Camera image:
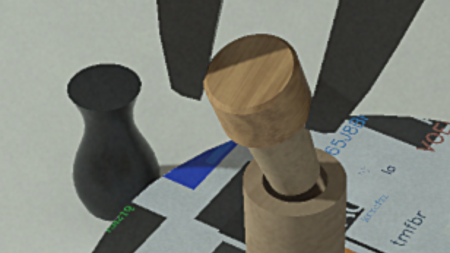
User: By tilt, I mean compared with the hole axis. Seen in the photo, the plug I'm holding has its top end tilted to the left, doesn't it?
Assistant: Yes
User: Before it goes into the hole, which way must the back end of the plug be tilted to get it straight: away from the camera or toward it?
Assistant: The back end must be tilted 13° away from the camera.
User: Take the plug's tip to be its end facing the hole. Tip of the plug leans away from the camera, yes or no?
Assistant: Yes
